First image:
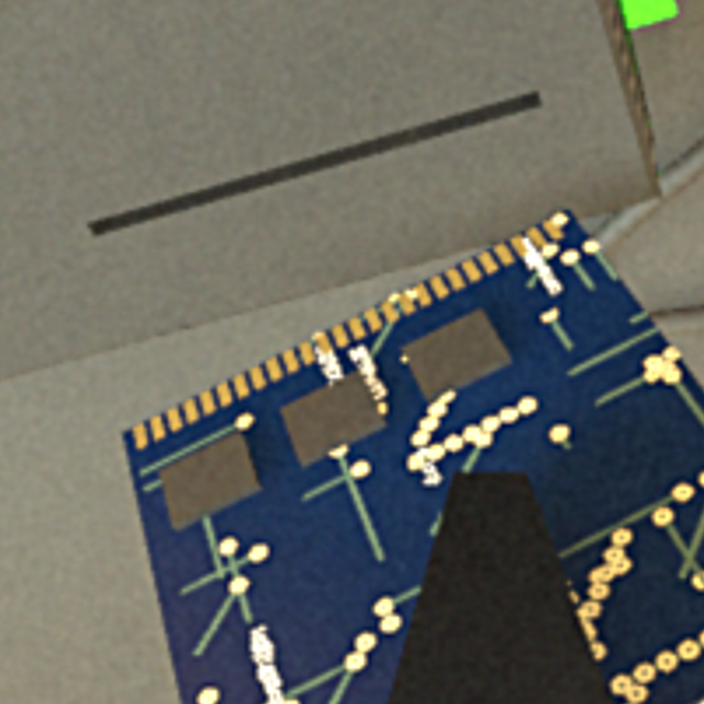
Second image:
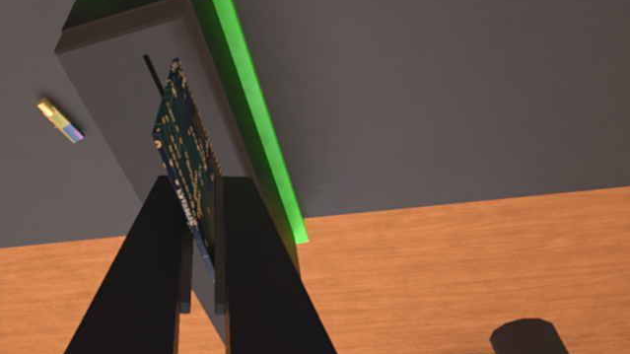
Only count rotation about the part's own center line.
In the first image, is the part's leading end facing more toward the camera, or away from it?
Away
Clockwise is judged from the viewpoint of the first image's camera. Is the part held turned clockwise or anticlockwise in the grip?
Anticlockwise
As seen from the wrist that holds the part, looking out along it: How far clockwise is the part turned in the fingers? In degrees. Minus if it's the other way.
-20
